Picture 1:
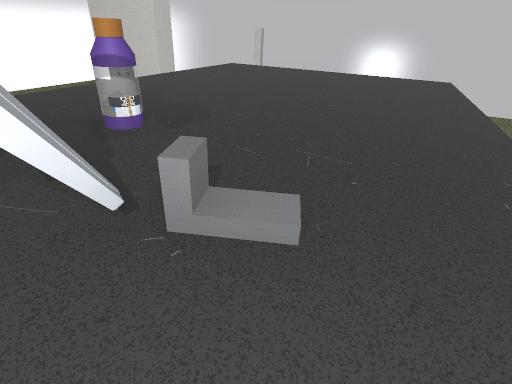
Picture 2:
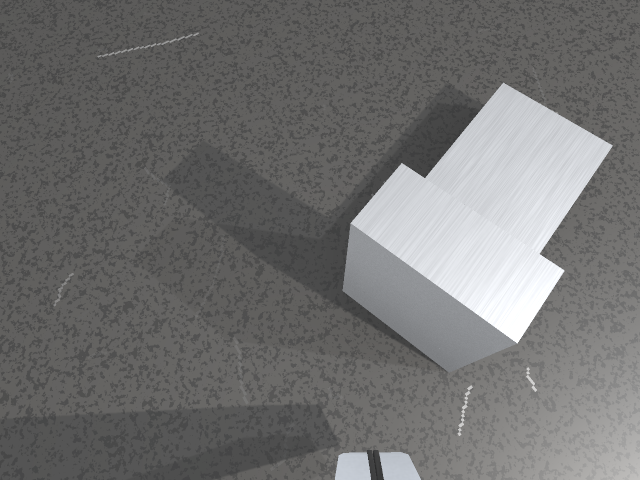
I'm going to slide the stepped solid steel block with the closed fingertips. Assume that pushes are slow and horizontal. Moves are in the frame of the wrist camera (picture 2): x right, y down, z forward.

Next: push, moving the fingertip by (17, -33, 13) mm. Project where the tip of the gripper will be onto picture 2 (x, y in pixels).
(436, 306)

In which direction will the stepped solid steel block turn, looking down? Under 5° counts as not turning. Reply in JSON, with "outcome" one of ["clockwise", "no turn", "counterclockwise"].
{"outcome": "no turn"}
